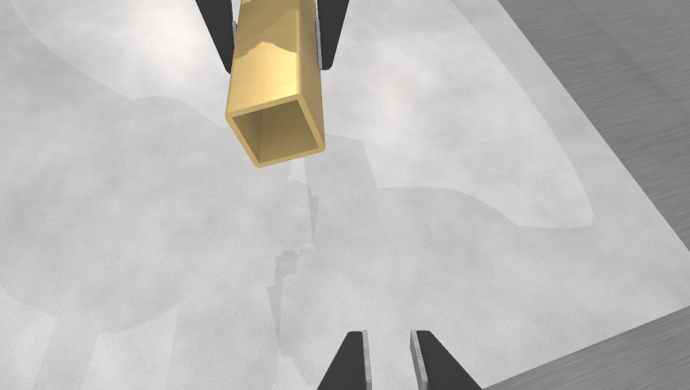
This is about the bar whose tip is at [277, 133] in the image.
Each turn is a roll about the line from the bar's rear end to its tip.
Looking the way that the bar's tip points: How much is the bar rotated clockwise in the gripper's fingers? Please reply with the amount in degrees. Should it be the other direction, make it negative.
17
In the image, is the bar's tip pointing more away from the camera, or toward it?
toward
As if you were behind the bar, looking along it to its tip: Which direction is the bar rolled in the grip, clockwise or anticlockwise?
clockwise
